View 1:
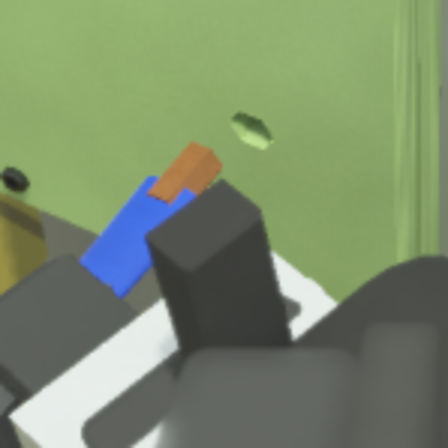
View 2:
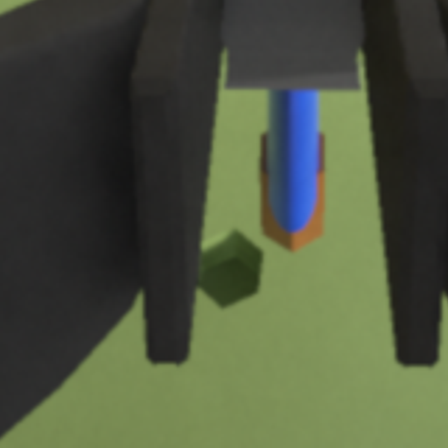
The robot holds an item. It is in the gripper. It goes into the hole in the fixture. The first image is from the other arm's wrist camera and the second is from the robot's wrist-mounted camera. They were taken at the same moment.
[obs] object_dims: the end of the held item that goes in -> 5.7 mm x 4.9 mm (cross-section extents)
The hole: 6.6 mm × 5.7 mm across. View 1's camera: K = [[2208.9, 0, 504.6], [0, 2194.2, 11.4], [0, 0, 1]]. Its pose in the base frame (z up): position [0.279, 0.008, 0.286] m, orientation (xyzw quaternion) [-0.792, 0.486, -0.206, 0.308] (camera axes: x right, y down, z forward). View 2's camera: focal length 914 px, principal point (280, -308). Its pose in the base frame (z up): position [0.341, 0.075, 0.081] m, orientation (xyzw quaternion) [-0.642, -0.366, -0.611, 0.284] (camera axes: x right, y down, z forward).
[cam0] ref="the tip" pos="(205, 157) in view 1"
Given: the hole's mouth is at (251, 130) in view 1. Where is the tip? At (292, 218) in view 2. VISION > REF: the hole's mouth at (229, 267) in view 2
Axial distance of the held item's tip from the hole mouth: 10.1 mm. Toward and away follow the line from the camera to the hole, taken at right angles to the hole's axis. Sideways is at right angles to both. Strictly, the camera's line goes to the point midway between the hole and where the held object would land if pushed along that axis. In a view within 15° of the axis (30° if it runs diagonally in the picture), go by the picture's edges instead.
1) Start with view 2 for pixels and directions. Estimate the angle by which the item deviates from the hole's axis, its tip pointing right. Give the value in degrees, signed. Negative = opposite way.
+1
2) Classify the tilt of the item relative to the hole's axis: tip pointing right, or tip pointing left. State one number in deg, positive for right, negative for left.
+1
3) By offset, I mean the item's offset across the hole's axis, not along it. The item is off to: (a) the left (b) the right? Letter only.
b
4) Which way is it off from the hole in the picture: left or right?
Right
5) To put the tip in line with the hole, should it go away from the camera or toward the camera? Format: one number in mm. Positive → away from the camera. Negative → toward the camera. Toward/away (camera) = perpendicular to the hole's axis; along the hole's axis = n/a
+0.6
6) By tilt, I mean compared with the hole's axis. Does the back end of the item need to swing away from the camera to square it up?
No
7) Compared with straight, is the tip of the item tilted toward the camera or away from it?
The tip is tilted 4° toward the camera.
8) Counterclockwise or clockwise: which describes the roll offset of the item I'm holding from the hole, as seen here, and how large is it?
Counterclockwise, 6°.
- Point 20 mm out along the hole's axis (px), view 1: (165, 242)
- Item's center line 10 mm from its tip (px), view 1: (156, 215)
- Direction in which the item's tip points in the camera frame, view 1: [0.50, -0.64, 0.58]
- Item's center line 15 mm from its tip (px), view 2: (292, 104)
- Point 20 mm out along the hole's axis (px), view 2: (224, 146)
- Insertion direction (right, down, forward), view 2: [-0.02, 0.82, 0.58]
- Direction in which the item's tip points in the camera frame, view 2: [0.01, 0.85, 0.52]
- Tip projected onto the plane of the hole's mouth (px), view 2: (289, 274)
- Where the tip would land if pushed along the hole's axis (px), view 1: (248, 102)
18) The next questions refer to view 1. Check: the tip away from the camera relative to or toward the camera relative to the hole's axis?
Toward
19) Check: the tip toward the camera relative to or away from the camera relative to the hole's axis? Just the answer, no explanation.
Toward
